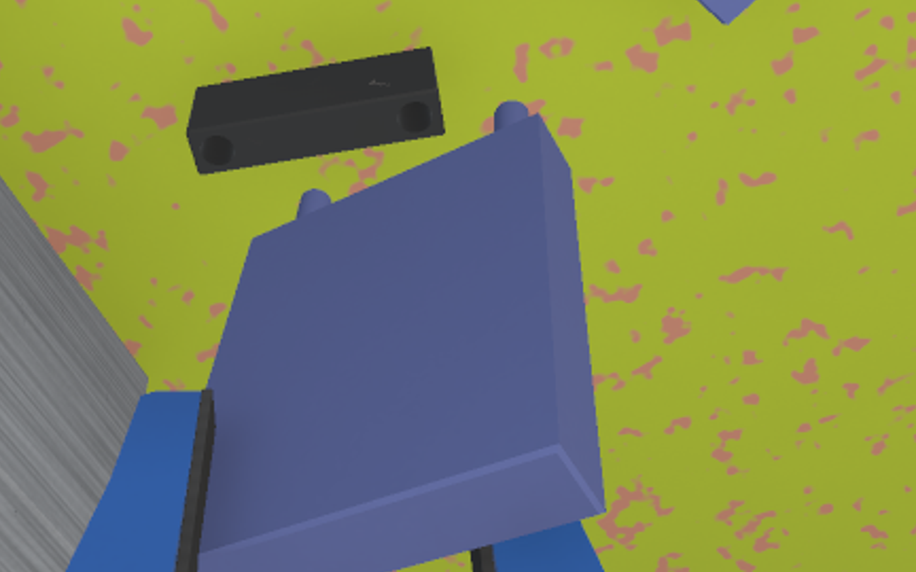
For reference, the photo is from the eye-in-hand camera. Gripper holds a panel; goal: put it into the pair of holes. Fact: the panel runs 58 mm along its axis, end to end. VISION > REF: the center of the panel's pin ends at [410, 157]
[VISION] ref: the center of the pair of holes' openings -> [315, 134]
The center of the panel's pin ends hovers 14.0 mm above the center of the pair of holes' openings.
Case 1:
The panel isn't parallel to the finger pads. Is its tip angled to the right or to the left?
Right

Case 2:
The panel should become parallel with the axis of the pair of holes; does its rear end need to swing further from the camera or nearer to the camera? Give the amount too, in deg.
1° nearer

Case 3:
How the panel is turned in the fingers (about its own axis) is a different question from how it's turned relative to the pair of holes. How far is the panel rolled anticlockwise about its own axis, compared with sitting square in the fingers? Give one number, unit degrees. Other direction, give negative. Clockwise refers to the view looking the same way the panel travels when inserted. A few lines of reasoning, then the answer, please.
Across its tip, its midline runs from [303, 204] to [526, 106]
Square in the fingers, that would run from [284, 149] to [539, 166]
So it's rolled about 32° anticlockwise
So: 32

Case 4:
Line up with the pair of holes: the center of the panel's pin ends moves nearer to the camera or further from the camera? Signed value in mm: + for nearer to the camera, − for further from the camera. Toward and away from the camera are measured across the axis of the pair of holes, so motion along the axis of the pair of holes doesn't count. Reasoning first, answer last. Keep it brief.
Tip at [410, 157], pair of holes at [315, 134]
Gap along the axis ≈ 14.0 mm
Pushed straight in, it lands at [404, 102]
Its miss has a component of 27.7 px nearer to the camera
Scale that way ≈ 6.47 px/mm
Offset = 27.7 / 6.47 = 4.3 mm
So: -4.3

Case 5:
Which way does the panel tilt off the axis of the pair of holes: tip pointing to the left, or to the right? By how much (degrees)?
7° right

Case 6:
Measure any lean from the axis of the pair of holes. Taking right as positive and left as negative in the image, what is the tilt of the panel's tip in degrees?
7°

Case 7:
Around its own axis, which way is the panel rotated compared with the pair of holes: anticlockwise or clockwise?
Anticlockwise

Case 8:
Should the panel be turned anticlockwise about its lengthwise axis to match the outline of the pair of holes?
No

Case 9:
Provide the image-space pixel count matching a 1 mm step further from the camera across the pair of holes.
6.4

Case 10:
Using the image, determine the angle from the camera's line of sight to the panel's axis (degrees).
33

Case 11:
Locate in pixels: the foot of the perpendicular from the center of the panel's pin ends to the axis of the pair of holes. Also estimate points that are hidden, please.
[313, 190]

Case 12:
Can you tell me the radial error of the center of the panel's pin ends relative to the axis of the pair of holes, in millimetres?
12.8
